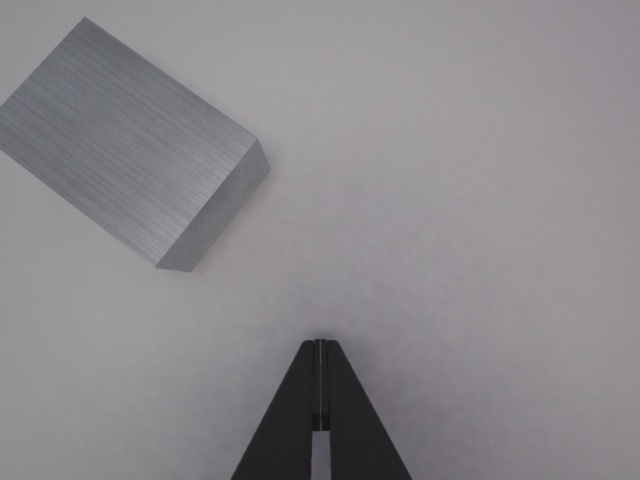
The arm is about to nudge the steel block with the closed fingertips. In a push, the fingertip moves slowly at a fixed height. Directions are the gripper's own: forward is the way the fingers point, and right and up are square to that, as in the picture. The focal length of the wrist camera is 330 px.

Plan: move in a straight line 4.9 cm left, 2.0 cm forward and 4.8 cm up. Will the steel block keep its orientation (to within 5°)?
Yes.

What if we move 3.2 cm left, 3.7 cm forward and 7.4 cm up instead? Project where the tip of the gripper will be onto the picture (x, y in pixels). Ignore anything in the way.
(238, 124)

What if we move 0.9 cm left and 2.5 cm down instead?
(293, 408)

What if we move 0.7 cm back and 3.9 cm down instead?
(321, 458)
